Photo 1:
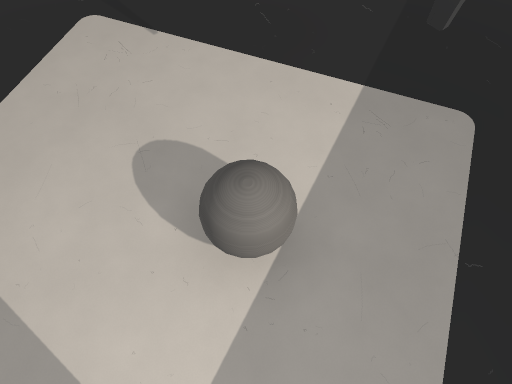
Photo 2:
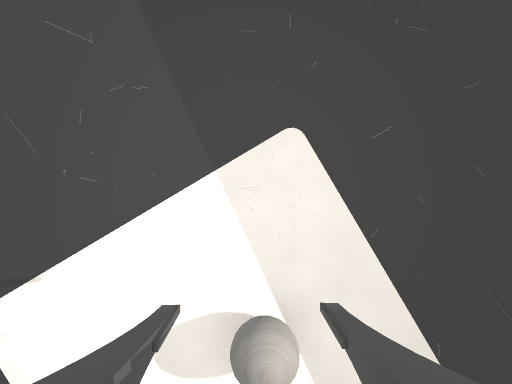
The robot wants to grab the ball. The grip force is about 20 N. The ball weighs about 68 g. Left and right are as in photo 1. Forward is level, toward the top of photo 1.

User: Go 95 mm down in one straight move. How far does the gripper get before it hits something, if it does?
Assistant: All the way
